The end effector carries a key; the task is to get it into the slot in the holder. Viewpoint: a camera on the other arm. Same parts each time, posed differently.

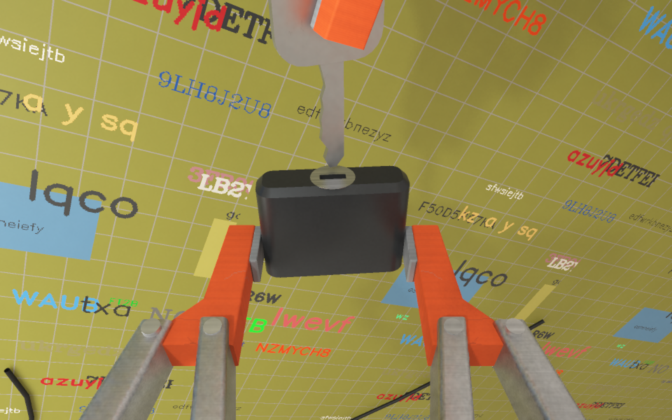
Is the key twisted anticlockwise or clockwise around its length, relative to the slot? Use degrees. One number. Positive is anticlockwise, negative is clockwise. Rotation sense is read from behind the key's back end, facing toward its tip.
+17
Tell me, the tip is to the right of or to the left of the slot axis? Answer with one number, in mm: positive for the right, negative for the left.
-0.2
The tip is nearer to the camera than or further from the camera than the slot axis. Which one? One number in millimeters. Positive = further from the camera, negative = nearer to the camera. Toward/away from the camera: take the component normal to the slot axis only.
+3.8
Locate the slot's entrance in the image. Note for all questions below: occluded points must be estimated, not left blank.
(332, 176)

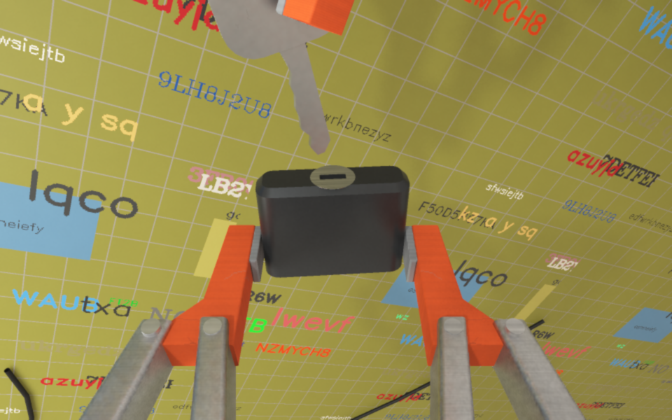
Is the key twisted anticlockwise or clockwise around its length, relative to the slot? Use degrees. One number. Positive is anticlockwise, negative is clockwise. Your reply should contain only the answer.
+16
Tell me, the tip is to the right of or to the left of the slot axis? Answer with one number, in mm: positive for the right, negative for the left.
-3.3
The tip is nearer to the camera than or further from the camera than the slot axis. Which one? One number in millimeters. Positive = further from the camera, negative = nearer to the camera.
-0.4
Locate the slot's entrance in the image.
(332, 176)

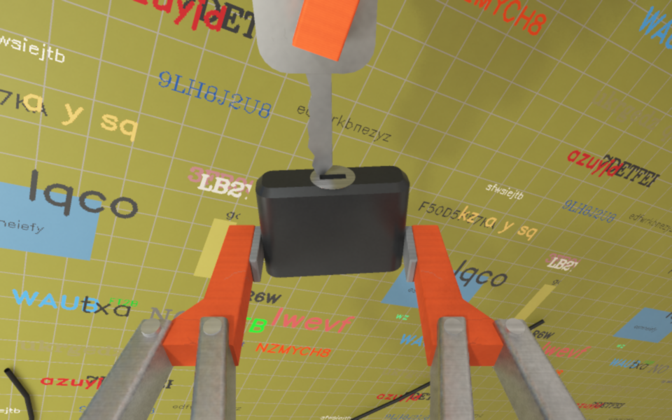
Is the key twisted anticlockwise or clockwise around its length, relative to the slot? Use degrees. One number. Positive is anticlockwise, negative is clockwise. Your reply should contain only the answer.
-5
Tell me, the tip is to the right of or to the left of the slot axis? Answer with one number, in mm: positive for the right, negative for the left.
-3.4
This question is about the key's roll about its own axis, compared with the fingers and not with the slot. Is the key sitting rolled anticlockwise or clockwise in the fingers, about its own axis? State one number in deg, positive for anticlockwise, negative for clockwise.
-5
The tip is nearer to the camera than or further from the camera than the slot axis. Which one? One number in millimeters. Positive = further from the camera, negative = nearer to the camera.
+2.1
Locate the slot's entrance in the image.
(332, 176)
